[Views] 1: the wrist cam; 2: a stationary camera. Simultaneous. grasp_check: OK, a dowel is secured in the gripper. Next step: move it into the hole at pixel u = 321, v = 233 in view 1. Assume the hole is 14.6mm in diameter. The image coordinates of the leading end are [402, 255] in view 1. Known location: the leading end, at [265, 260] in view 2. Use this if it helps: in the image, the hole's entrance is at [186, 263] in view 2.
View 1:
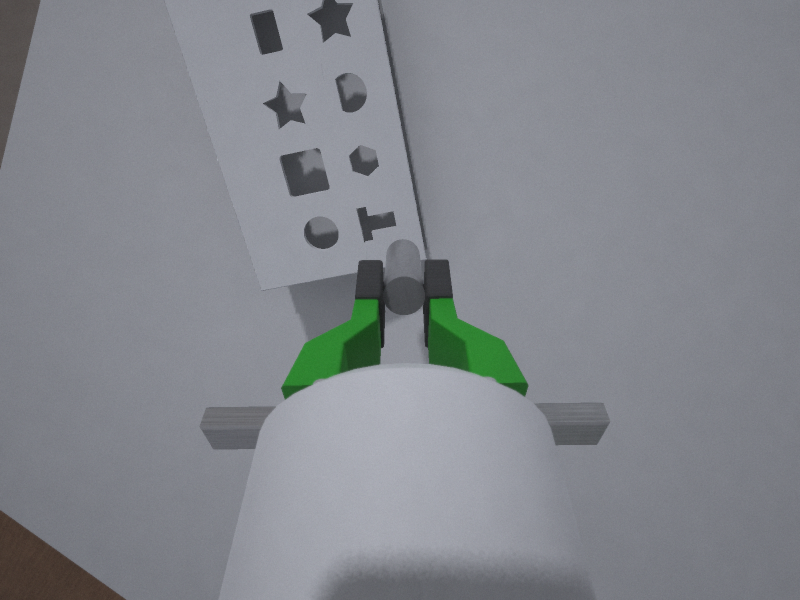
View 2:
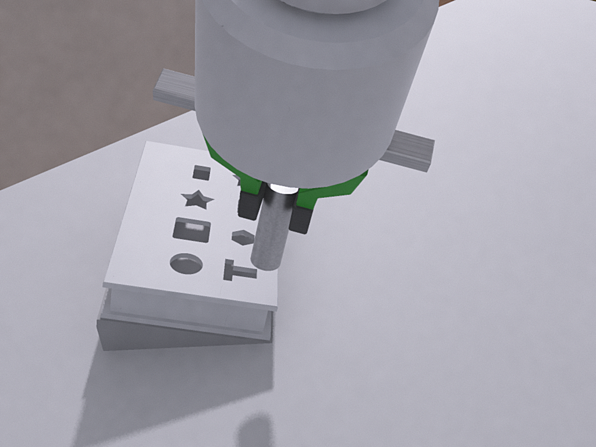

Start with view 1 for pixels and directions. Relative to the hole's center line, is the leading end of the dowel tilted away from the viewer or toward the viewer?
Toward
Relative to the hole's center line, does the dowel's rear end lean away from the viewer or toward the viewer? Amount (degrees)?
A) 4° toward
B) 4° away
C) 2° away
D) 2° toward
C
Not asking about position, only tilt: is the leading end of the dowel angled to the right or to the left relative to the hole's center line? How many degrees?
Left, 1°
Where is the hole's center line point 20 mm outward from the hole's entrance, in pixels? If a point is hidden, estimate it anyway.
[312, 246]
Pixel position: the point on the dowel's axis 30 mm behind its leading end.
[403, 284]
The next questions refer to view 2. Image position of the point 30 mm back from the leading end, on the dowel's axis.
[278, 204]
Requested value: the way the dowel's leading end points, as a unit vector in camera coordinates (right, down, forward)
[-0.20, 0.77, 0.60]
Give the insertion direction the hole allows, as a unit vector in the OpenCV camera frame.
[-0.20, 0.79, 0.58]
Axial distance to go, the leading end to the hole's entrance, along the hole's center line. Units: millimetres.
17.0 mm
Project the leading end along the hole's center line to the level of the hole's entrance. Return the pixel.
[258, 290]
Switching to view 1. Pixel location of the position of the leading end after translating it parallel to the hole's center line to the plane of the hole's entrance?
[402, 243]
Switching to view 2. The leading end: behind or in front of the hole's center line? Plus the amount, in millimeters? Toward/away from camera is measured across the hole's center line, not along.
In front, 9.3 mm
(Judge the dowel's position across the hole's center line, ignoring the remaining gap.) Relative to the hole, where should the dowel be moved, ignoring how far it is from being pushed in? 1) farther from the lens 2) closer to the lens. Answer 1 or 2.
1
